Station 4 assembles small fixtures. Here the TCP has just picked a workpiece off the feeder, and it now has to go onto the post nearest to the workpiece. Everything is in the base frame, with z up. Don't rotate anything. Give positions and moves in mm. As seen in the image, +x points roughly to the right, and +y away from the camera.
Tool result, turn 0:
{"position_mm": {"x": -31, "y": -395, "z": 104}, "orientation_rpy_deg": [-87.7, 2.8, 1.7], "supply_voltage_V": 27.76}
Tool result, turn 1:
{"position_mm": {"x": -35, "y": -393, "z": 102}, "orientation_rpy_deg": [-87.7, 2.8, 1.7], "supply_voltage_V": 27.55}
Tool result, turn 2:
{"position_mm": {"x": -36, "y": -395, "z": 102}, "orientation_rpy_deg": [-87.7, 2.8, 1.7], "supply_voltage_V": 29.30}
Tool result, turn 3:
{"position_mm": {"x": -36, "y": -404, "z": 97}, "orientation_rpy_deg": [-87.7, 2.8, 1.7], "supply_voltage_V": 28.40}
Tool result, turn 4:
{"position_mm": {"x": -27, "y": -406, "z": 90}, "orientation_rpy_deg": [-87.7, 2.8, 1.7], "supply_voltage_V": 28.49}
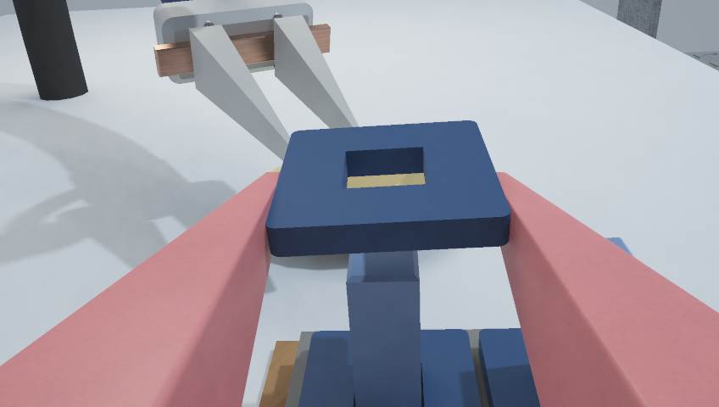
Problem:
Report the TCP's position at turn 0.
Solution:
{"x": -31, "y": -395, "z": 104}

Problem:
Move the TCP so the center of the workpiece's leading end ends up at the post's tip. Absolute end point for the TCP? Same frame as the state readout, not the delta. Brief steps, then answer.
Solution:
Now at {"x": -27, "y": -406, "z": 90}
Move by {"x": -1, "y": -1, "z": -18}
x: -27 - 1 = -28
y: -406 - 1 = -407
z: 90 - 18 = 72
=> {"x": -28, "y": -407, "z": 72}

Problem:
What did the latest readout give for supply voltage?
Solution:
28.49 V
